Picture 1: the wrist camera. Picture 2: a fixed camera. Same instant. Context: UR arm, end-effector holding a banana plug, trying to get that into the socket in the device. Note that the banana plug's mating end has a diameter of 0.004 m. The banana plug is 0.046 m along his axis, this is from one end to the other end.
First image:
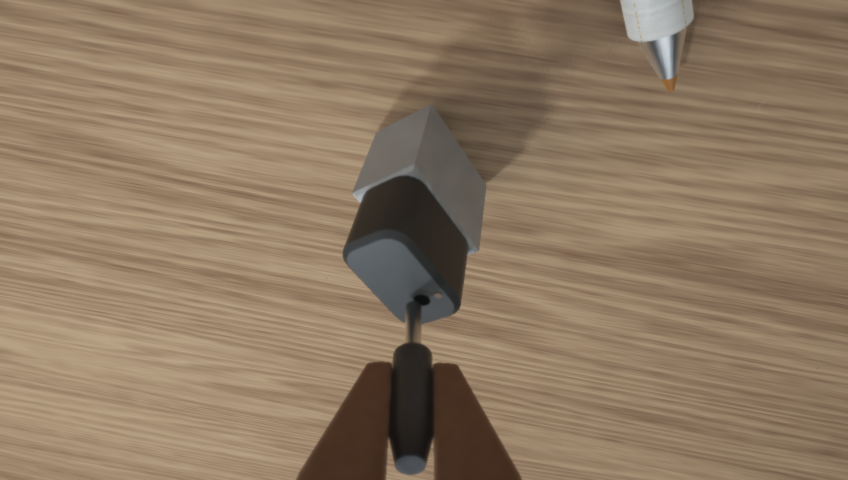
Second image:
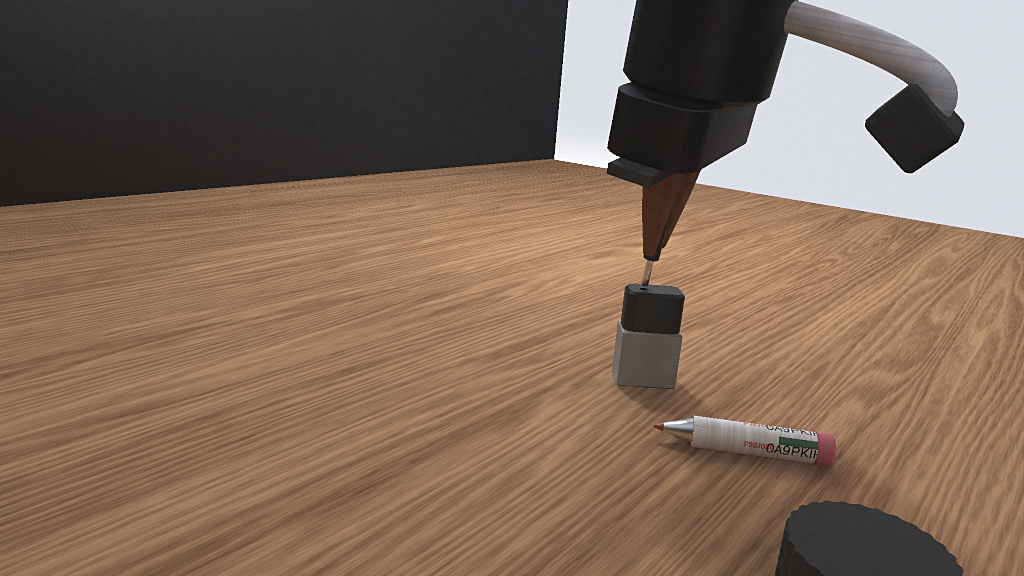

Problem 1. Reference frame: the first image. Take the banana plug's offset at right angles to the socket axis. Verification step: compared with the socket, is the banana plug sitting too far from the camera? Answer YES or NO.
YES
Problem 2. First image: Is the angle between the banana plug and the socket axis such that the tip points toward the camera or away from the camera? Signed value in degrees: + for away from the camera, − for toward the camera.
10
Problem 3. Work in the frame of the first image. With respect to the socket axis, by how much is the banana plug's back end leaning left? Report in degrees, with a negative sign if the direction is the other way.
-7
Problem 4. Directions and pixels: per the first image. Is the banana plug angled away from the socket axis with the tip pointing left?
Yes
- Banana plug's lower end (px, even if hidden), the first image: [413, 305]
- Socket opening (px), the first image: [422, 300]
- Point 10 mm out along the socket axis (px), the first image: [415, 330]
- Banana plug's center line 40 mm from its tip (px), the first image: [410, 438]
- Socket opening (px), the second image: [643, 289]
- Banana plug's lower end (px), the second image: [644, 285]
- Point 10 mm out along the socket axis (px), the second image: [645, 272]
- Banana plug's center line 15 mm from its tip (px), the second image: [650, 262]
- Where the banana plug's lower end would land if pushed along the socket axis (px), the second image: [644, 288]
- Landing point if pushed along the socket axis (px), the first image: [414, 300]
